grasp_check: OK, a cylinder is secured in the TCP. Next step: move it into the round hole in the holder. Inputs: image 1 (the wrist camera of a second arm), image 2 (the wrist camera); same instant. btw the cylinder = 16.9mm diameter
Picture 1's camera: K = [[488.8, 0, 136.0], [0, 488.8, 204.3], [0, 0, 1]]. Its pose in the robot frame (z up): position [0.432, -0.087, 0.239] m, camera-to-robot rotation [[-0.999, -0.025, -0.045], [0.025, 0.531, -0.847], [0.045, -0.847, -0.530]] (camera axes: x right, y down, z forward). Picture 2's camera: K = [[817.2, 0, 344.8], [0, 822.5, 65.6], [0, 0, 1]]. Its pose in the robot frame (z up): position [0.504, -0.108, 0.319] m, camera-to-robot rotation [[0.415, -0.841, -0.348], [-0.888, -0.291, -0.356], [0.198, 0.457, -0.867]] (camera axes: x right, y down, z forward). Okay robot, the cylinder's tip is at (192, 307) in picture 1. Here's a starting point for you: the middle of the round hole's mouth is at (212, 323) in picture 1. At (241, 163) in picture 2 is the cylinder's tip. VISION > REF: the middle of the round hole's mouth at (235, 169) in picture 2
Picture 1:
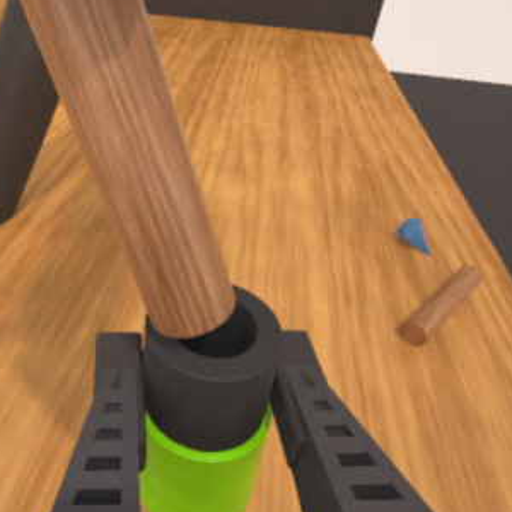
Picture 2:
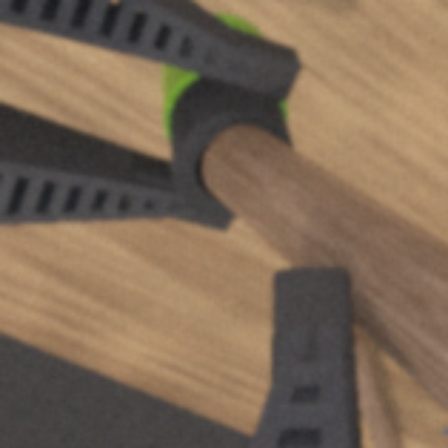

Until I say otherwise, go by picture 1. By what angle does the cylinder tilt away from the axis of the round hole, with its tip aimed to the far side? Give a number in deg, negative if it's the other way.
-4
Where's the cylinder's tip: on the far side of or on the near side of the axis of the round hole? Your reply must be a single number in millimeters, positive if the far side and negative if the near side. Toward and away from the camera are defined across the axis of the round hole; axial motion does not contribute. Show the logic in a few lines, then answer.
Picture 1: tip at (192, 307), round hole at (212, 323)
Picture 2: tip at (241, 163), round hole at (235, 169)
Let g be the gap along the axis, d the offset away from picture 1's camera, and s the offset to the right in picture 1
s ≈ -4.3 mm
In picture 1 it looks 2.4 mm out along the axis: 0.71 g + 0.7 d + 0.02 s = 2.4
In picture 2 it looks 1.3 mm across the axis (right is positive): 0.74 d - 0.68 s = 1.3
Solving: g = 5.7 mm, d = -2.2 mm
So: -2.2
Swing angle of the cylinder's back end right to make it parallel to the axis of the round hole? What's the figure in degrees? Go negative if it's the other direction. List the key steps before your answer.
Tip at (192, 307)
50 mm back along its center line: (100, 52)
If it were straight, that would be at (219, 41)
The difference has a component of 121.0 px left
At about 6.76 px/mm, that's 121.0 / 6.76 = 17.9 mm
Its back end leans asin(17.9 / 50) = 21° that way, so its tip points right
So: 21
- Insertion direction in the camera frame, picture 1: [-0.02, 0.85, 0.53]
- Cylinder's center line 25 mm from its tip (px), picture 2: (287, 199)
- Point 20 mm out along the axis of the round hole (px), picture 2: (245, 223)
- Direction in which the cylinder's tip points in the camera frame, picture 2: [-0.46, -0.16, 0.88]
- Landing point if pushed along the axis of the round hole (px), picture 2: (238, 150)
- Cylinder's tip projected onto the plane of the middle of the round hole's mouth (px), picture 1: (190, 327)
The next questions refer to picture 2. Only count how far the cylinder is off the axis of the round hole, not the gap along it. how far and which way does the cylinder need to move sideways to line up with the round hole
1.4 mm left
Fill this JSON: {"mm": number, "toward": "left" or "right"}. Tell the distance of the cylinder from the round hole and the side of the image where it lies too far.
{"mm": 1.4, "toward": "right"}
